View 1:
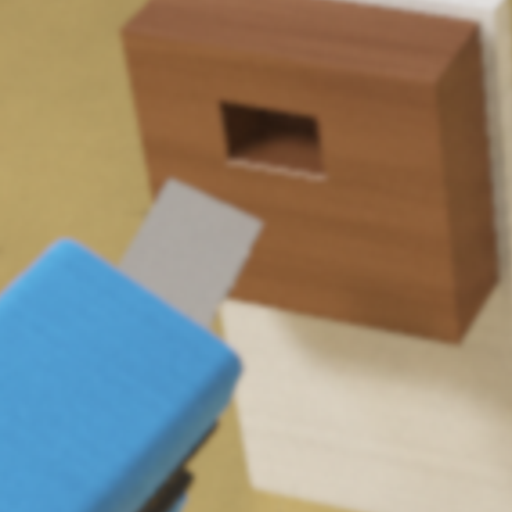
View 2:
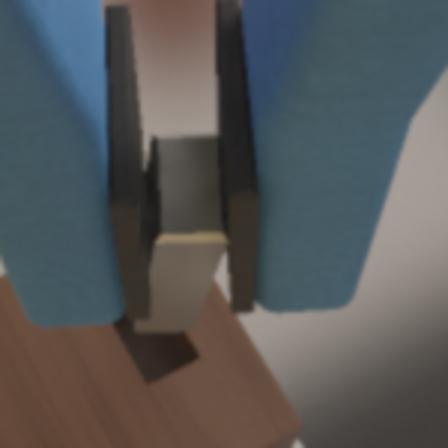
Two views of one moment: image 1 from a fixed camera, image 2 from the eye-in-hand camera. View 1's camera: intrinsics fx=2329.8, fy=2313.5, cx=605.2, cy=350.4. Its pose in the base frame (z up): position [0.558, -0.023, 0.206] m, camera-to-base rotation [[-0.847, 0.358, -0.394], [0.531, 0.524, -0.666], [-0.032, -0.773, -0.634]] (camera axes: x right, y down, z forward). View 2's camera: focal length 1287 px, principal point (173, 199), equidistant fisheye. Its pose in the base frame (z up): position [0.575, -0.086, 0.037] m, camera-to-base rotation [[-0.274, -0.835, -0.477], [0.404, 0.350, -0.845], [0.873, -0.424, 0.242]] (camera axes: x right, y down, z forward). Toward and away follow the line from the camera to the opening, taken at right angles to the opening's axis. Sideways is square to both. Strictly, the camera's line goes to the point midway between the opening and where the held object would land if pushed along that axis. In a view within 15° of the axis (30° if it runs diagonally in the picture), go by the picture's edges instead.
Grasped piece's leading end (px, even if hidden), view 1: (209, 218)
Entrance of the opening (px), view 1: (271, 139)
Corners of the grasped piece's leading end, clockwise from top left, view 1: (175, 181), (257, 220), (242, 254), (161, 216)
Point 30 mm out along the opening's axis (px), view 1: (138, 305)
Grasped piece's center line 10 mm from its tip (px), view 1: (175, 279)
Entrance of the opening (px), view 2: (152, 334)
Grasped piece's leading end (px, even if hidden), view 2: (162, 290)
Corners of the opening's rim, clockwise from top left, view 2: (104, 310), (156, 283), (200, 358), (146, 386)
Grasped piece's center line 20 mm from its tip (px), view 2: (175, 240)
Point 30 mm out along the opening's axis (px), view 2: (158, 238)
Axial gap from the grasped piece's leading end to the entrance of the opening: 15.7 mm
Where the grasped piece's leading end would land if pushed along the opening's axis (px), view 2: (158, 335)
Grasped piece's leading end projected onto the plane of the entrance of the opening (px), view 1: (275, 135)

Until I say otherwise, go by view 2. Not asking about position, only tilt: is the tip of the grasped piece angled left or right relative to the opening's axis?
Left

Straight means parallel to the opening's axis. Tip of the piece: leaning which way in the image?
Left

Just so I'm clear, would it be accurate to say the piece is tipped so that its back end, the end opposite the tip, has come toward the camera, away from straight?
Yes

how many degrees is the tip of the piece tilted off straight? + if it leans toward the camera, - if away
-7°

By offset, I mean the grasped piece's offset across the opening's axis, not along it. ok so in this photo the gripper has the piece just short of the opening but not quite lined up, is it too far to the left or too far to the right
too far to the right

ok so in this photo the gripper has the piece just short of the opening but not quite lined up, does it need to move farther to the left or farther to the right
farther to the left

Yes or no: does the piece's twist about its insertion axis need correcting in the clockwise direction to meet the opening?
No

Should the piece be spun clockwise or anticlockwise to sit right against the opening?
anticlockwise

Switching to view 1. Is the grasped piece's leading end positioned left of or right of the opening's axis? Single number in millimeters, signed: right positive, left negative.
0.0

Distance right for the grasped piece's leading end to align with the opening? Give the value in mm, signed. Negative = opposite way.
0.0
